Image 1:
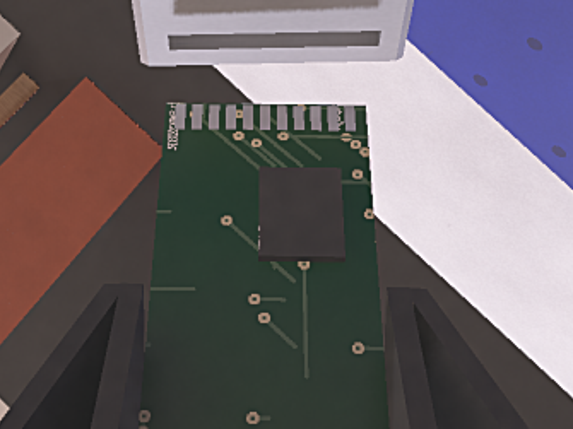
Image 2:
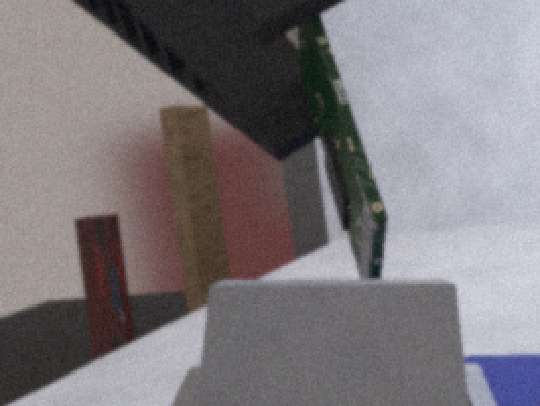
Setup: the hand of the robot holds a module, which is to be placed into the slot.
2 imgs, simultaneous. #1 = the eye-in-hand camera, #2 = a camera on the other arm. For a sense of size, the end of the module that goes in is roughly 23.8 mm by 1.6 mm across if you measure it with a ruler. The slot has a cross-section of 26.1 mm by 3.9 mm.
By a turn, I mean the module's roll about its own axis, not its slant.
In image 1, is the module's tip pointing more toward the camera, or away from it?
away
